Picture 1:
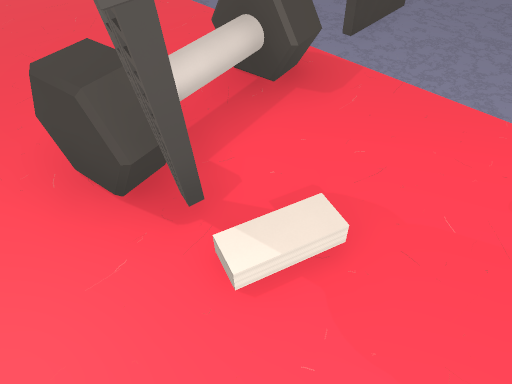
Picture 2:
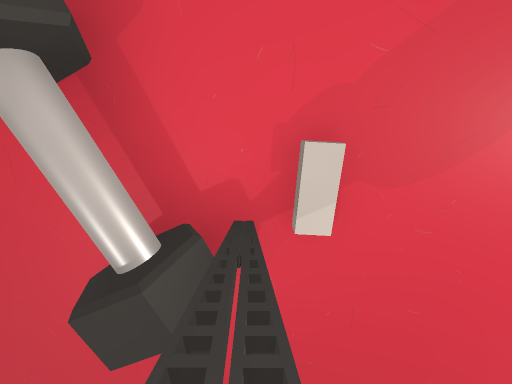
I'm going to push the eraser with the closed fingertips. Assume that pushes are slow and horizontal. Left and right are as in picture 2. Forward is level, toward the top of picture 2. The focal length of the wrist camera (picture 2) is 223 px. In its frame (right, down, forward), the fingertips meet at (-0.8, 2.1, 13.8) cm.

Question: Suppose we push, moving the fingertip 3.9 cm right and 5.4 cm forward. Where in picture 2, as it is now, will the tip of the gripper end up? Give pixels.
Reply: (312, 136)

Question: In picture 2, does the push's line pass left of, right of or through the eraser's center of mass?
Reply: Left of it

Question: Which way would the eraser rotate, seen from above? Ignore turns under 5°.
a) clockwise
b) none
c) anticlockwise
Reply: a

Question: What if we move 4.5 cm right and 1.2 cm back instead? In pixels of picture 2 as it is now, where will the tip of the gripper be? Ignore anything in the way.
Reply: (315, 244)

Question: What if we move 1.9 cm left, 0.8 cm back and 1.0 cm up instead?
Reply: (211, 245)
